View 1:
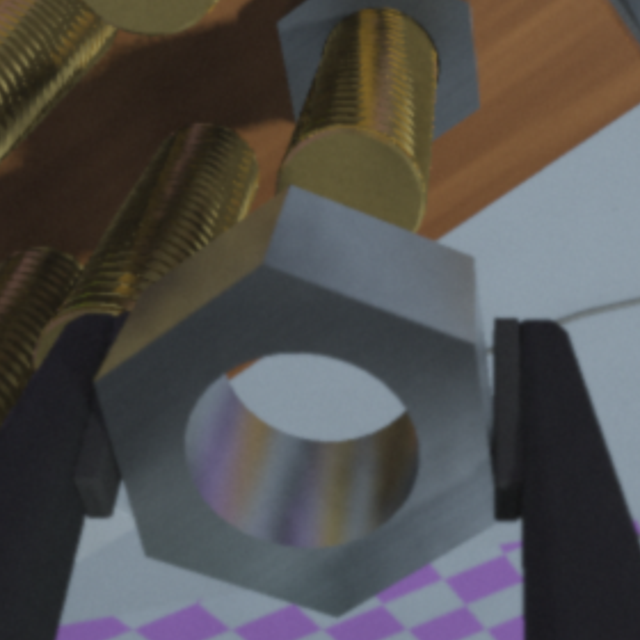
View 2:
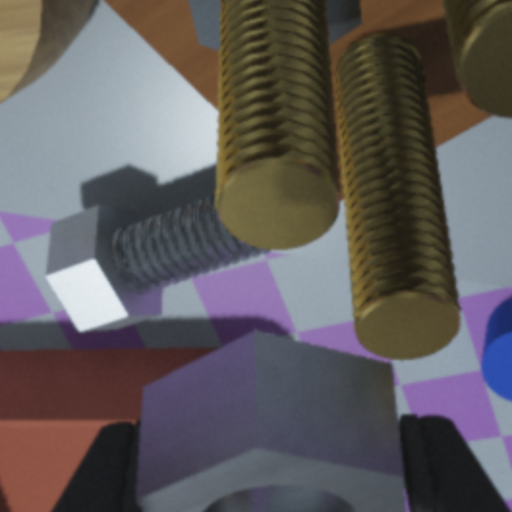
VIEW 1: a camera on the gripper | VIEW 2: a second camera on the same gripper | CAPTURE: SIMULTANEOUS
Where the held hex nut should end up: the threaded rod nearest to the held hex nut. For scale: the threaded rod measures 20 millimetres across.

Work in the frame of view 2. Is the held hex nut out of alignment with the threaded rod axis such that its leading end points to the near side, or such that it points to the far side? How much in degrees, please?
0 degrees
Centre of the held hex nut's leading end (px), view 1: (324, 355)
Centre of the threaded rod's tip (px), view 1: (349, 200)
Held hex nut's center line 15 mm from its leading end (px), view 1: (305, 441)
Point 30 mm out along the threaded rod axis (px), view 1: (323, 313)
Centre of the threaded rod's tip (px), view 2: (278, 209)
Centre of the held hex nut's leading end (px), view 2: (276, 413)
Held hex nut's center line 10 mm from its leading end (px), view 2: (278, 477)
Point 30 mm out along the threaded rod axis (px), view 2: (282, 362)
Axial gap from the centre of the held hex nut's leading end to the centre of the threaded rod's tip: 38.7 mm
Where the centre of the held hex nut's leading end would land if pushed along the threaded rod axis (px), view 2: (272, 209)
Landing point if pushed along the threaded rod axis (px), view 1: (357, 200)
